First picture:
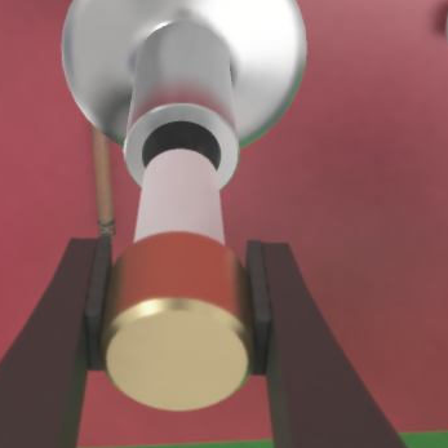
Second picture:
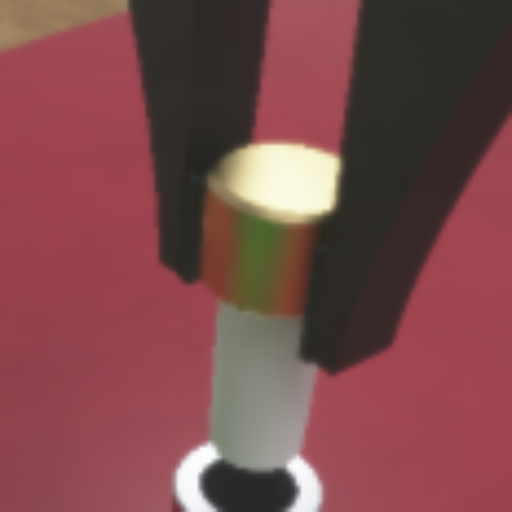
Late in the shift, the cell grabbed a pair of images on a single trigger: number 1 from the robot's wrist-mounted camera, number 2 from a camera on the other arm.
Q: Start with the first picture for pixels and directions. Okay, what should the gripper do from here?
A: It's lined up and straight, so push it straight in.
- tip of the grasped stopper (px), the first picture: x=180, y=180
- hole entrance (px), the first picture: x=181, y=155
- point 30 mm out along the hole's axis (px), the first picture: x=179, y=262
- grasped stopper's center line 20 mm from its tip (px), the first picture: x=178, y=255
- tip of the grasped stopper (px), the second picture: x=255, y=439
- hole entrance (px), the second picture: x=248, y=485
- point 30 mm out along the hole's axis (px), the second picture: x=273, y=309
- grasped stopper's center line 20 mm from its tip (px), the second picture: x=271, y=319
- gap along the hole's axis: 8.4 mm
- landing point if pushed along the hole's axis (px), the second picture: x=248, y=485
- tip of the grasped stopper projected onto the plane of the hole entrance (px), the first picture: x=181, y=155
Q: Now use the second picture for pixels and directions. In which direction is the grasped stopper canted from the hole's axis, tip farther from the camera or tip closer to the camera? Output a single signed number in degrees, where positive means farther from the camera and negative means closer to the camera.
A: 0.0
